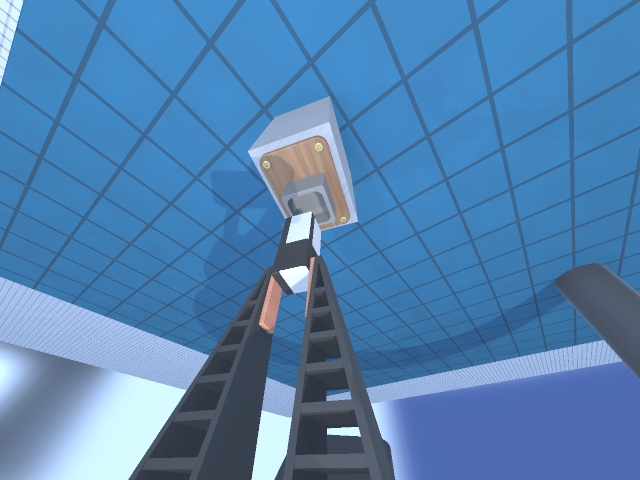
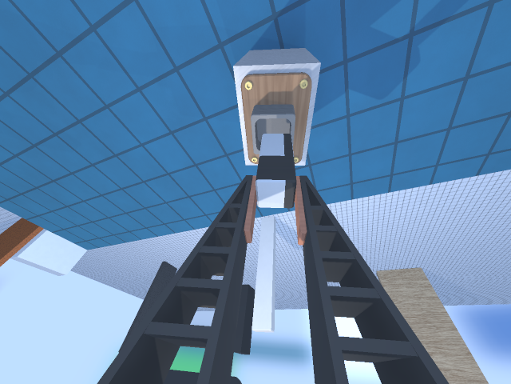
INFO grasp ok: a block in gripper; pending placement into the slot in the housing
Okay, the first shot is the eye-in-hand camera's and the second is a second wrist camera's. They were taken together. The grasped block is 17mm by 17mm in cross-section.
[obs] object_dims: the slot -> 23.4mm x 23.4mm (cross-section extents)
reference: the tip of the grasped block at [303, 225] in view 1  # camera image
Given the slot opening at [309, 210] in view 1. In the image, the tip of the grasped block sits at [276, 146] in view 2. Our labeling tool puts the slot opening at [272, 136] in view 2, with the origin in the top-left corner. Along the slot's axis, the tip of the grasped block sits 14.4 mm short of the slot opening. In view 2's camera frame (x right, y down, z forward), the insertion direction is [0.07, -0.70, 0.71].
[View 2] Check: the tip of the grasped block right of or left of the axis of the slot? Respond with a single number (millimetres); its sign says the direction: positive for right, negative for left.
2.6
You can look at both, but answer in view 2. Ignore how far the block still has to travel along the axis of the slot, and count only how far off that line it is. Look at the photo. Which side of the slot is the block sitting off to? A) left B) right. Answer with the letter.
B
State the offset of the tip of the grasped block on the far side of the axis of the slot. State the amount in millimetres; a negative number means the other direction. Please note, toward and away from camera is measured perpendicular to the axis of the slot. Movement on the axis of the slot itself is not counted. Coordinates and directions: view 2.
-0.5
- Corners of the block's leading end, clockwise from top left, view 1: [286, 218], [311, 211], [320, 231], [297, 237]
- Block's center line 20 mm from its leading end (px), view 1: [300, 247]
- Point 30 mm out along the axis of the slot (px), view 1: [305, 240]
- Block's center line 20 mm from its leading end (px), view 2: [276, 165]
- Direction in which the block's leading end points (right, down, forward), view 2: [0.07, -0.70, 0.71]
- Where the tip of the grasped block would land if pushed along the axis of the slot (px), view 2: [276, 135]
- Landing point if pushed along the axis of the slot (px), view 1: [305, 211]
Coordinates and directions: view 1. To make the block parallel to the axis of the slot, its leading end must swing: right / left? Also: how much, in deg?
0°
